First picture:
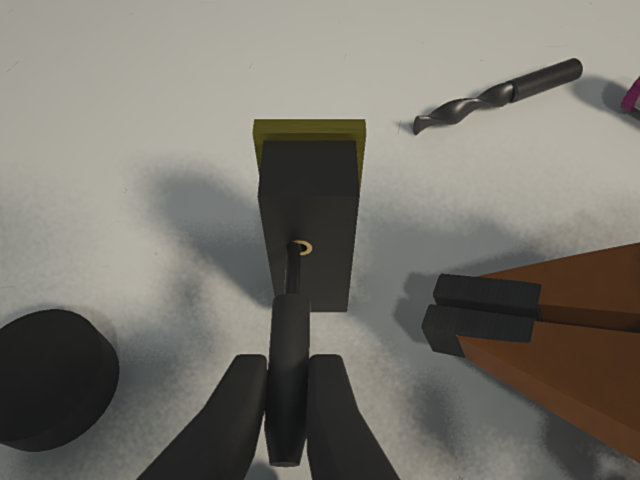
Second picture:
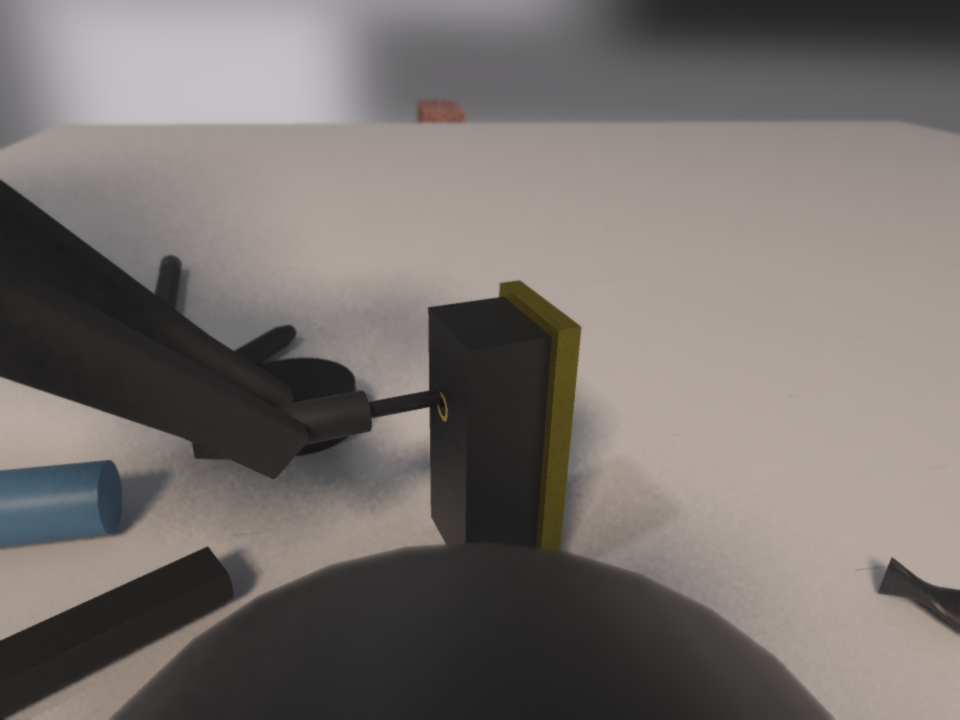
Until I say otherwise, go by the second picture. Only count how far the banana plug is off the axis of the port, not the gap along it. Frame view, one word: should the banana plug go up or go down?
down
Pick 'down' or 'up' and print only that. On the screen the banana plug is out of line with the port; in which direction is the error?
up
